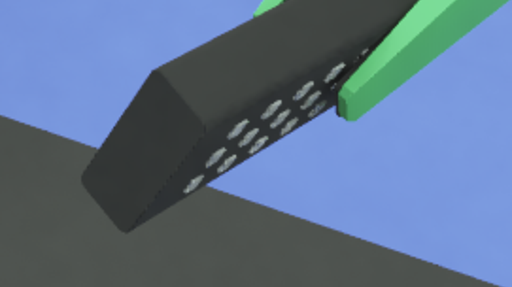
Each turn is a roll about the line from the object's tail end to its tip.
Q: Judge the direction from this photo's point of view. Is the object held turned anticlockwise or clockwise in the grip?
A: Clockwise
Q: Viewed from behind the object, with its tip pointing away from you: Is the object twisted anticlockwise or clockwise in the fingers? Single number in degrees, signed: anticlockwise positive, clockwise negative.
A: 14
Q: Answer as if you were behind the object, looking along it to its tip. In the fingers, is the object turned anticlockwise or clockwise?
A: Anticlockwise
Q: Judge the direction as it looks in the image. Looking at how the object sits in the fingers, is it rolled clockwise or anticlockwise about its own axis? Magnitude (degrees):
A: 14° clockwise
